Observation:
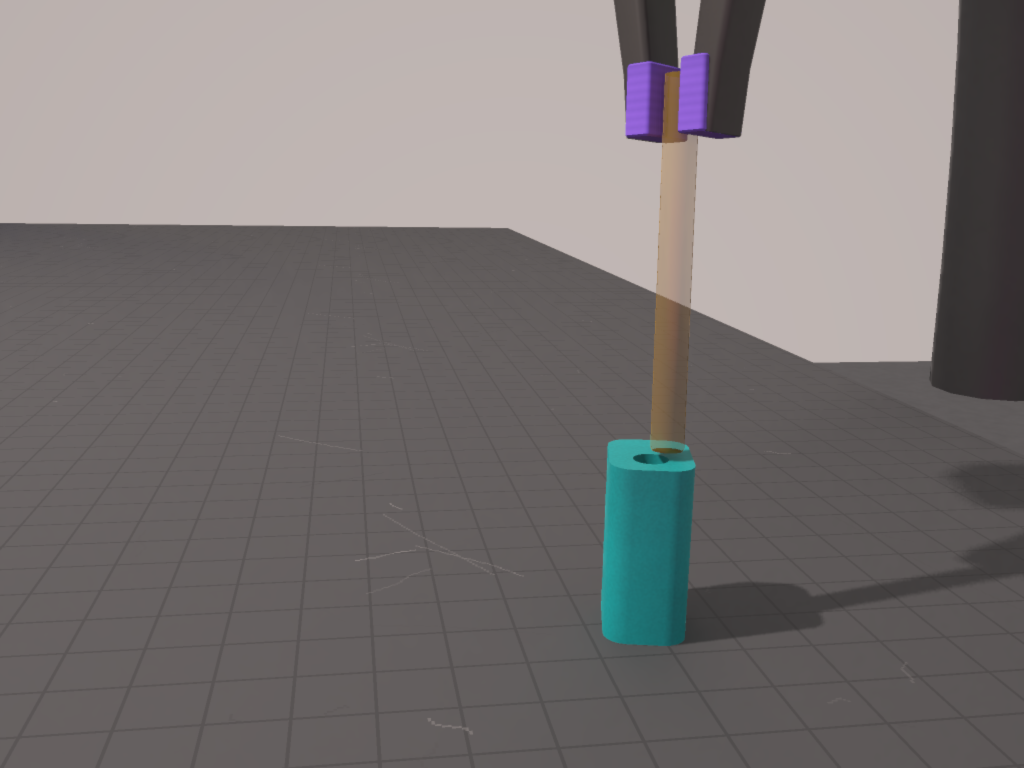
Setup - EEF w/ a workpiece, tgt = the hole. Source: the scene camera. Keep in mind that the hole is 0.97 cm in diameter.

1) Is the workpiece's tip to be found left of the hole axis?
no

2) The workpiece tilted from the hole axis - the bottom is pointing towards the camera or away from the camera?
towards

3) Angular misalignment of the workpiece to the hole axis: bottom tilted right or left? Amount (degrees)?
right, 0.7°

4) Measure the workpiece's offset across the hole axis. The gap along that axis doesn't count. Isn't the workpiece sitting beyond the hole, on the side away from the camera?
Yes

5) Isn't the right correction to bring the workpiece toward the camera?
Yes
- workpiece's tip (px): (667, 450)
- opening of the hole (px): (650, 459)
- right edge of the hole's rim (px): (669, 460)
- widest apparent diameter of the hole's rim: 36 px
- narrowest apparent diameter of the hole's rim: 10 px
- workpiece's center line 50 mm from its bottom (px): (674, 264)
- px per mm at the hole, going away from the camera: 1.1
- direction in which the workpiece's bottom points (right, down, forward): [-0.02, 0.99, 0.13]
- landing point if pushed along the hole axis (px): (666, 457)
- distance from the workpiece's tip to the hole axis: 5 mm
